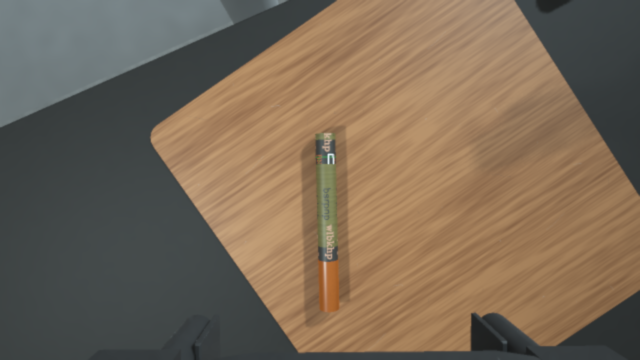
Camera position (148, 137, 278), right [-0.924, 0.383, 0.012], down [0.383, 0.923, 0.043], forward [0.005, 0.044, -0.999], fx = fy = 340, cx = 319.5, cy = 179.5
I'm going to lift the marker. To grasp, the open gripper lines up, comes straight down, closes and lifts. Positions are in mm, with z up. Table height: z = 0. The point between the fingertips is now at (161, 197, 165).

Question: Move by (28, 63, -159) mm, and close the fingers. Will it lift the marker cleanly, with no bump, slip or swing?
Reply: No.

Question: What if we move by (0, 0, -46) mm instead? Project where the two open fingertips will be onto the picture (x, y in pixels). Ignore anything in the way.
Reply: (247, 293) and (426, 292)

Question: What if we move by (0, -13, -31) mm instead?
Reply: (229, 280) and (427, 279)

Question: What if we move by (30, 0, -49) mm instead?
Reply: (192, 314) and (367, 313)

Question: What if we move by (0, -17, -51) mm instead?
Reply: (235, 257) and (410, 256)
